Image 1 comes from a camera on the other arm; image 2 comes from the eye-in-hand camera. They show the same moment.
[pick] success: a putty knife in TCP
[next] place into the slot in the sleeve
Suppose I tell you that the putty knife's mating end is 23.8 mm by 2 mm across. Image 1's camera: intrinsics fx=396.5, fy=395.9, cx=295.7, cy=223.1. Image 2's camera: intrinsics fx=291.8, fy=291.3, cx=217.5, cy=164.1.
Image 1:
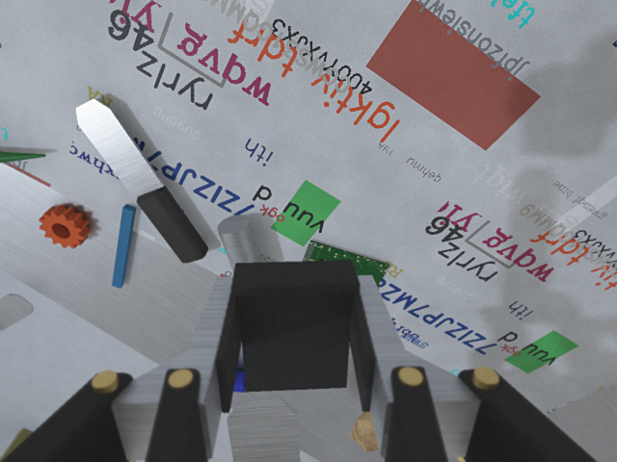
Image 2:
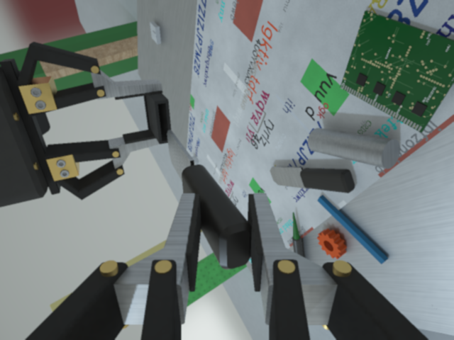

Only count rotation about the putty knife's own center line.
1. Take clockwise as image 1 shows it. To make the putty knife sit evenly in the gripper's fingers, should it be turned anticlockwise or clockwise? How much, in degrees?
0.8° anticlockwise
